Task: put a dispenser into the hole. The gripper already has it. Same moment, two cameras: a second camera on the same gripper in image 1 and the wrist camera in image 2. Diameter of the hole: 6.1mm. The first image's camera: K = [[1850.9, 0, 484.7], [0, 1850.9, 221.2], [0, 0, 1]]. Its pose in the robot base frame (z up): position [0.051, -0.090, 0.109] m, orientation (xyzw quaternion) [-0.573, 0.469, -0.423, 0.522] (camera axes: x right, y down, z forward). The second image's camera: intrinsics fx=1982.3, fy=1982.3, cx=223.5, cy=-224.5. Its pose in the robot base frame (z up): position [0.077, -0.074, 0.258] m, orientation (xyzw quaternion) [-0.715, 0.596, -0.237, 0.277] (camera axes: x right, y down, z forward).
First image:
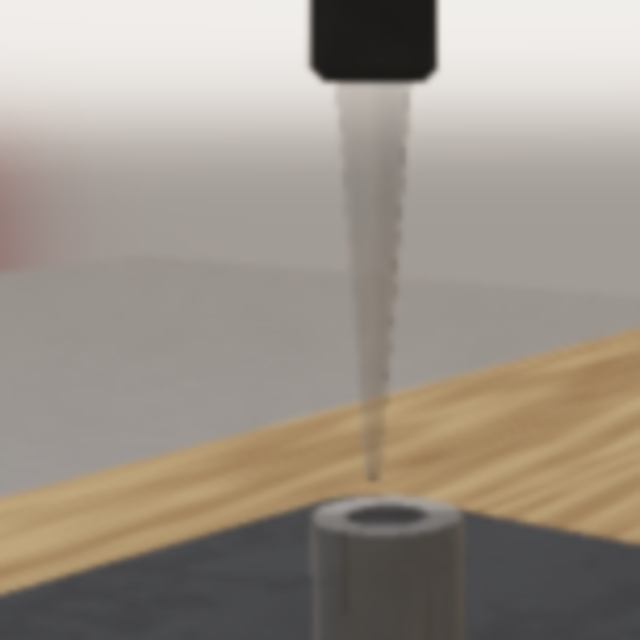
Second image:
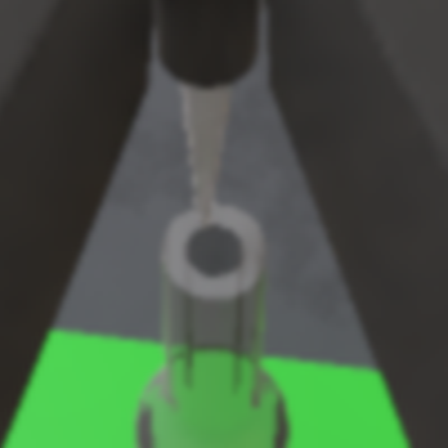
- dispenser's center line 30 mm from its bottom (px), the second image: (207, 46)

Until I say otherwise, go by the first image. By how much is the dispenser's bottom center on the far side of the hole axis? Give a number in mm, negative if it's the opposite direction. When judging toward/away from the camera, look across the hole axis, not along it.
2

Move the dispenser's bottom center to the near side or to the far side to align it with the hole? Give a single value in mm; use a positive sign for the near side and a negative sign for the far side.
2
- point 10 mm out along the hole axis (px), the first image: (385, 378)
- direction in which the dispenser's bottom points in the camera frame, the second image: [-0.02, 0.70, 0.71]
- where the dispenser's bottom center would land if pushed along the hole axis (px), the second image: (203, 234)
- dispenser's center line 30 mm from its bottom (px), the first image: (373, 69)
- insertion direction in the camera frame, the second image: [-0.01, 0.68, 0.73]
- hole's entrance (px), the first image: (386, 514)
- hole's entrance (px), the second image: (214, 250)
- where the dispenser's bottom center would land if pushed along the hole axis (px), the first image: (373, 508)
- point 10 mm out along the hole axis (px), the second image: (215, 200)

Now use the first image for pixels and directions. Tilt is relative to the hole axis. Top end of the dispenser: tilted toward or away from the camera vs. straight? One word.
away

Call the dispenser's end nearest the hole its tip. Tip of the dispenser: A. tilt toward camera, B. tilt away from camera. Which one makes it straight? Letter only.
B
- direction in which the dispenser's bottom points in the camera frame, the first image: [-0.01, 1.00, 0.06]
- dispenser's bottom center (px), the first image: (373, 478)
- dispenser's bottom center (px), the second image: (203, 223)

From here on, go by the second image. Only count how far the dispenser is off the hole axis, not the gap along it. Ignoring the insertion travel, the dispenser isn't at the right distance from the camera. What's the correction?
Bring it closer to the camera.

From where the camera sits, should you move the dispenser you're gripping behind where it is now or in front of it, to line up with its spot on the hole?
In front
